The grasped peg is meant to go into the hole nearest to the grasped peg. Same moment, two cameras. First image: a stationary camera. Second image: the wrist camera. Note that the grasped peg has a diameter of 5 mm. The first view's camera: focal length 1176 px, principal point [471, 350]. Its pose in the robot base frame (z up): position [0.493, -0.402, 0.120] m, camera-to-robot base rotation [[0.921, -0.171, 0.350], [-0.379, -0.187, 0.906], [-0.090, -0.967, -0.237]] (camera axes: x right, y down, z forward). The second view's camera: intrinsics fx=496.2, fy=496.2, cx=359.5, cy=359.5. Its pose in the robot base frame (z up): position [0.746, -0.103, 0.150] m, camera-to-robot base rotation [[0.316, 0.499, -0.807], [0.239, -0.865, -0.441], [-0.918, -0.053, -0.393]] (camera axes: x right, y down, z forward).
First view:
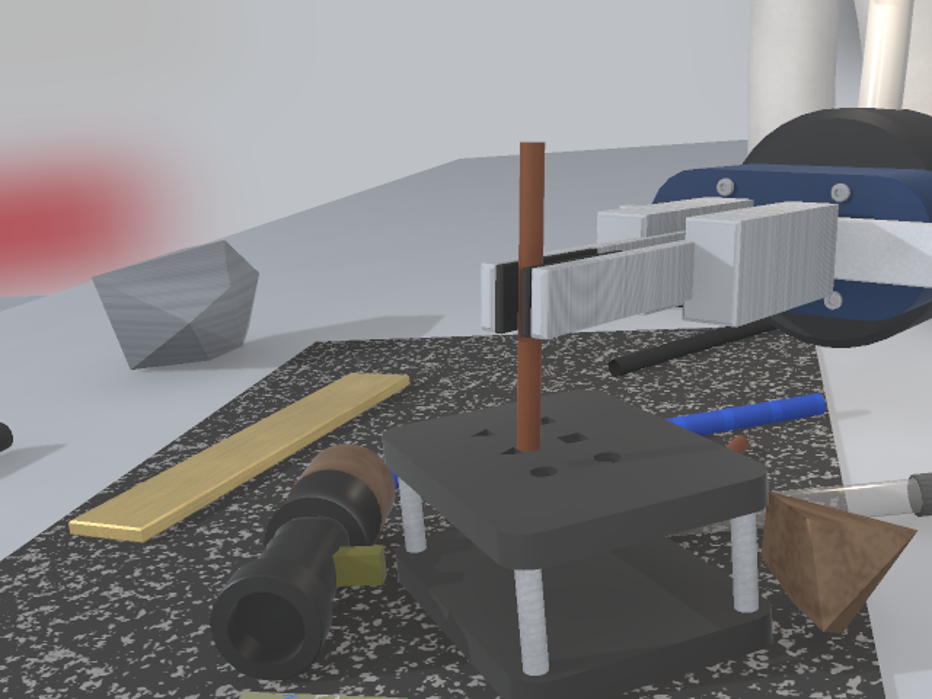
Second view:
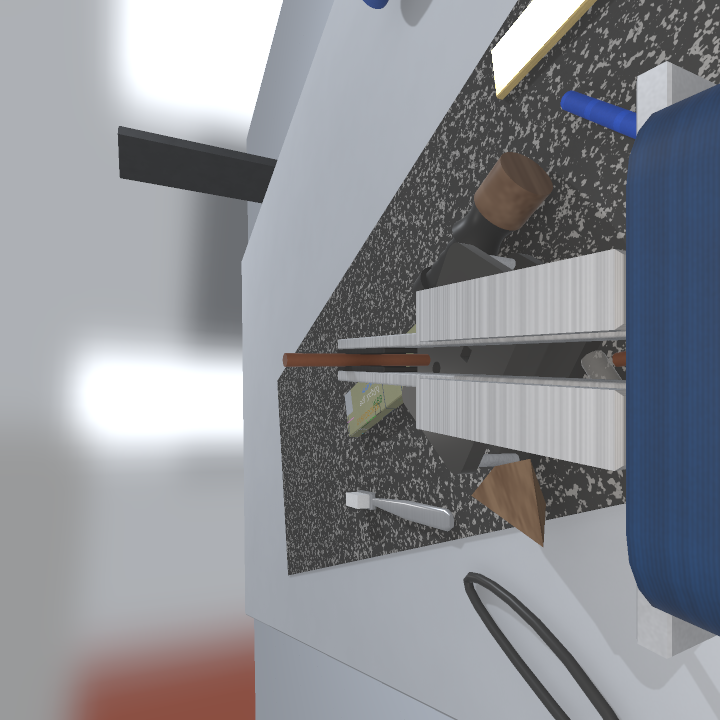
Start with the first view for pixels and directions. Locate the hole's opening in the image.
[543, 471]
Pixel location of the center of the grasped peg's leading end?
[528, 448]
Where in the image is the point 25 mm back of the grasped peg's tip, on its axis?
[530, 330]
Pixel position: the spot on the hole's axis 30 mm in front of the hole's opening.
[532, 331]
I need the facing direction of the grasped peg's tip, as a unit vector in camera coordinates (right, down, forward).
[0.00, 0.98, 0.21]
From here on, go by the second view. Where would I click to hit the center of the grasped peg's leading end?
[426, 359]
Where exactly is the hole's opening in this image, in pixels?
[436, 368]
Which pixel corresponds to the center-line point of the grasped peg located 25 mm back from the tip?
[375, 359]
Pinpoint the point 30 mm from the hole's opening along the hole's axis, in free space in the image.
[372, 365]
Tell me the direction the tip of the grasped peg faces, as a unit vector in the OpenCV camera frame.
[0.88, 0.00, 0.47]
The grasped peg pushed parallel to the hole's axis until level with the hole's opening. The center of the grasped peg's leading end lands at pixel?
[436, 360]
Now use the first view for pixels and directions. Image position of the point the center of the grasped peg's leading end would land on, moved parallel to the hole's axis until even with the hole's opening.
[530, 469]
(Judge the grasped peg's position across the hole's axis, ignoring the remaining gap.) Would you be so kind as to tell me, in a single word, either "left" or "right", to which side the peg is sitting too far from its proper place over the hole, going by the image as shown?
left
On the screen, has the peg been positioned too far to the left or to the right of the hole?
It has been positioned too far to the left.
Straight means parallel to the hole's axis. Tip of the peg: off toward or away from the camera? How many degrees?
Toward, 2°
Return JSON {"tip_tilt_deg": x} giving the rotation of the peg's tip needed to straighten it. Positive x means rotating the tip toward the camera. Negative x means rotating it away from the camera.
{"tip_tilt_deg": -2}
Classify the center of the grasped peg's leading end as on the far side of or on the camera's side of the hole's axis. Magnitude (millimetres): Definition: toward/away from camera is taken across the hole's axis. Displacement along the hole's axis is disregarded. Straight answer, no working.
1.9 mm to the far side
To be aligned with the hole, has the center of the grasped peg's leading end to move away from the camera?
no
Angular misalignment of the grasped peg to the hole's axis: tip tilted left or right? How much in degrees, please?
5° left
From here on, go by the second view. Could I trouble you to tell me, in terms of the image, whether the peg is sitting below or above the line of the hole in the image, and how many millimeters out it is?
Above, 3.4 mm
